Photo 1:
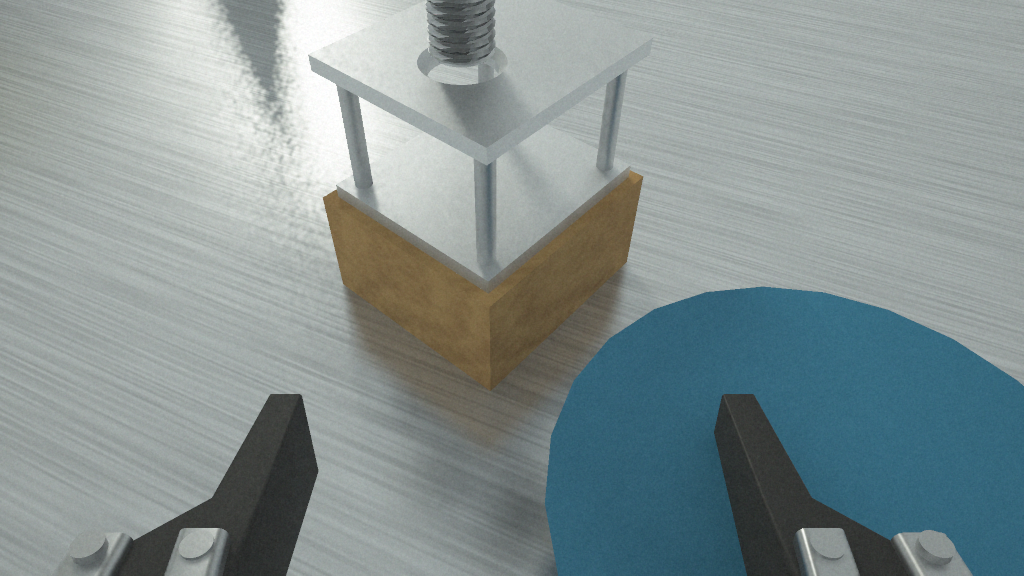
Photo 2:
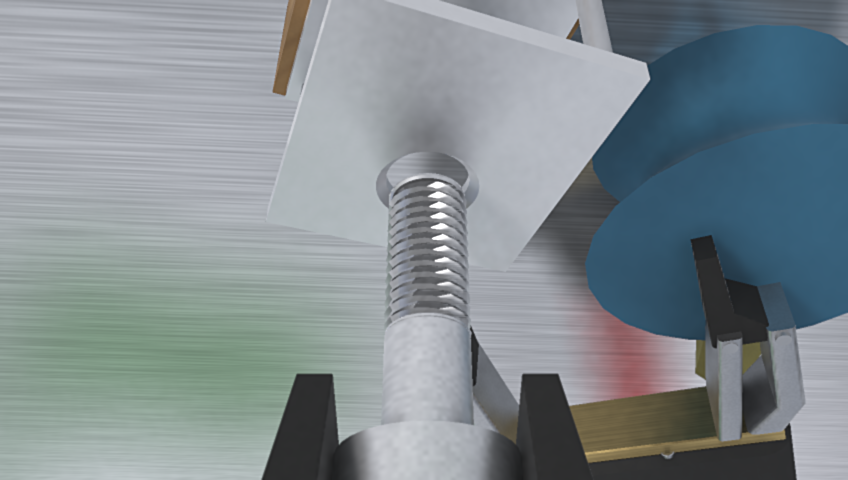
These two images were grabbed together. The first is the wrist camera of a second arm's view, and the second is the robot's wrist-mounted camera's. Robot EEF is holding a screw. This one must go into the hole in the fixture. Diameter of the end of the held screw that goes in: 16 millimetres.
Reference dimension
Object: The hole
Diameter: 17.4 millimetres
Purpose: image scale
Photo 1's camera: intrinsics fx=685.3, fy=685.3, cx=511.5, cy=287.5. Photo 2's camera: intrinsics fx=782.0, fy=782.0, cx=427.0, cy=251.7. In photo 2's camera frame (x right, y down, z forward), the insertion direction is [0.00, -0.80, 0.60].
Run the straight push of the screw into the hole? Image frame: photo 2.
Yes. It's lined up and straight, so slide it straight in.
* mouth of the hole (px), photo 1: (462, 61)
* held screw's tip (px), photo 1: (462, 51)
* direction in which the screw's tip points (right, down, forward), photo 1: [-0.01, 0.68, 0.73]
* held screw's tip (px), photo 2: (427, 196)
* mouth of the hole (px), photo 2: (427, 187)
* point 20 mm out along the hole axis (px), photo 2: (427, 266)
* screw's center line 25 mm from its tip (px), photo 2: (427, 299)
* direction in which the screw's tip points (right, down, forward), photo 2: [0.00, -0.81, 0.59]
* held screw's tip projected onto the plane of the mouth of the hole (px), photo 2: (427, 187)
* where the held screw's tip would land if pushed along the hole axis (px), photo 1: (462, 61)
